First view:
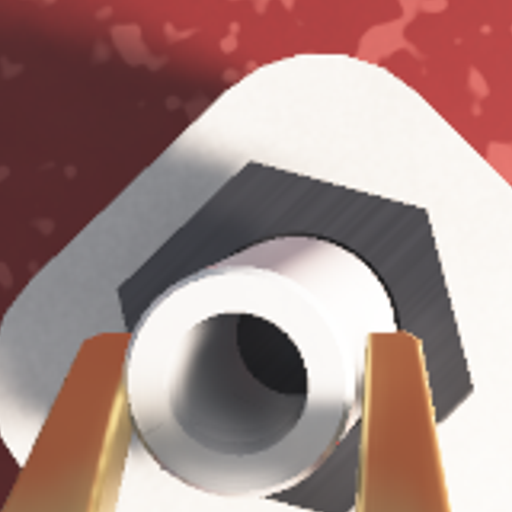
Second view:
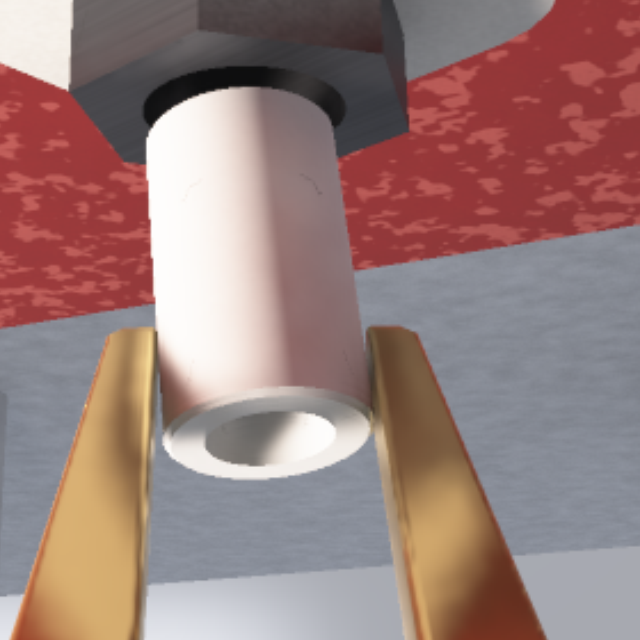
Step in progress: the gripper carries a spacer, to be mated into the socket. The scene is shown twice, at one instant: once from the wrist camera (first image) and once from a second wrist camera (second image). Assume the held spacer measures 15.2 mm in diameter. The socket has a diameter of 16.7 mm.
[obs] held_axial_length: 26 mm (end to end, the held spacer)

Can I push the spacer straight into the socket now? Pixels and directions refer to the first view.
Not yet. Tilt the spacer's rear end 4° to the right and 10° toward the top of the picture, pivoting on its tip. Then guide it straight in.

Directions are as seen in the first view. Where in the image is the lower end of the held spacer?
(296, 335)

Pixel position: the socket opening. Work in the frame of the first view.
(294, 338)

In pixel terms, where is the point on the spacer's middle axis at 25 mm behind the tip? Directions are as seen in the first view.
(238, 382)

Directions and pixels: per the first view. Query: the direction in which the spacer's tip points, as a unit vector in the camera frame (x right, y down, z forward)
[0.07, -0.08, 0.99]

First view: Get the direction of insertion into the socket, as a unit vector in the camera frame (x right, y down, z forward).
[0.00, 0.10, 0.99]

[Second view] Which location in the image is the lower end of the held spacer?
(239, 143)

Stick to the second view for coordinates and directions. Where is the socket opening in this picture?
(244, 112)

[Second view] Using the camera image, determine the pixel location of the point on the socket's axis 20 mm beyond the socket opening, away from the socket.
(247, 349)

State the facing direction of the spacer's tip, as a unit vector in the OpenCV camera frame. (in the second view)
[-0.08, -0.82, 0.57]

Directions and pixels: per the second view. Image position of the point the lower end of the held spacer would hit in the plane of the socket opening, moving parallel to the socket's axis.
(239, 112)

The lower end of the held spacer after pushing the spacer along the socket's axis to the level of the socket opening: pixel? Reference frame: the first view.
(299, 337)

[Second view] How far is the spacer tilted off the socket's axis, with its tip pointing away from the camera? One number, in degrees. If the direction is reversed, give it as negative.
+10

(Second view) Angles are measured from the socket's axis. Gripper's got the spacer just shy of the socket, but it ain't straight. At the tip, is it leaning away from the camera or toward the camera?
Away

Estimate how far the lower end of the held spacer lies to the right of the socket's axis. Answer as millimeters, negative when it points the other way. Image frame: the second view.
0

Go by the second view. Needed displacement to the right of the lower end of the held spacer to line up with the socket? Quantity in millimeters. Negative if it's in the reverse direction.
0
